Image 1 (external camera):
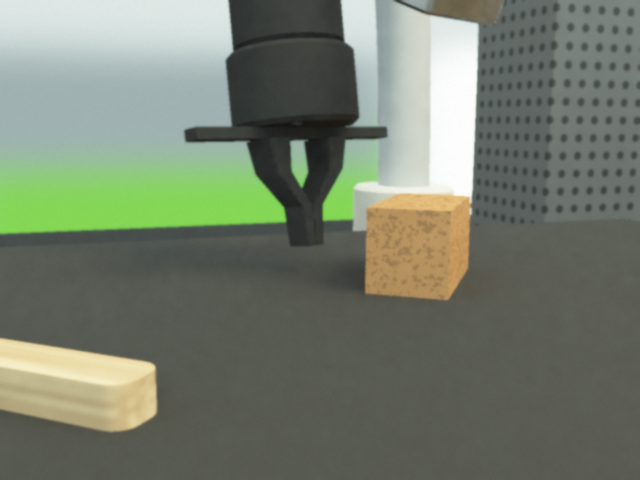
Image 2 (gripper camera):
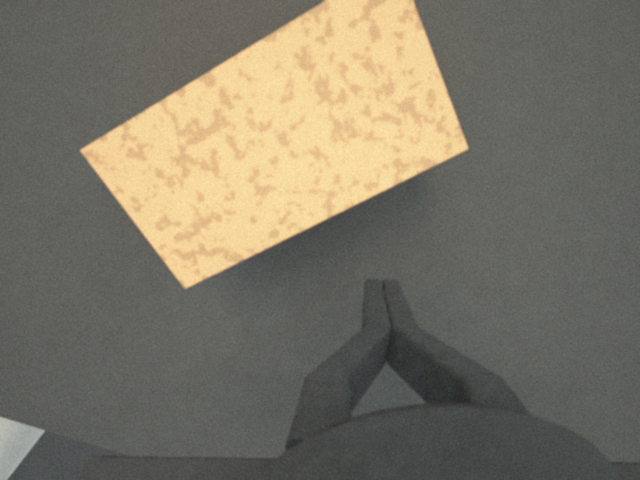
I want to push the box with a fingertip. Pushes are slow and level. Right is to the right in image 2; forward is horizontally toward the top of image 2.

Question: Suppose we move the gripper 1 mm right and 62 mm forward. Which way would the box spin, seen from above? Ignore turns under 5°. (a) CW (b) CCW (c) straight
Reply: b

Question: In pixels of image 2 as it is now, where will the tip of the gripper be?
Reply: [396, 87]

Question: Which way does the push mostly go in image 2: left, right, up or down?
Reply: up

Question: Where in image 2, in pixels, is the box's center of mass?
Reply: [282, 135]

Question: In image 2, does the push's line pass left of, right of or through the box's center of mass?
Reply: Right of it

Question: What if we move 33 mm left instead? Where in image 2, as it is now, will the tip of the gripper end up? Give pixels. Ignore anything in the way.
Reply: [274, 298]

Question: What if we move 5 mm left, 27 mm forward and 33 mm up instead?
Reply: [386, 269]

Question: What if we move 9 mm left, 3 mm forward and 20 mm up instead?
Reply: [356, 331]
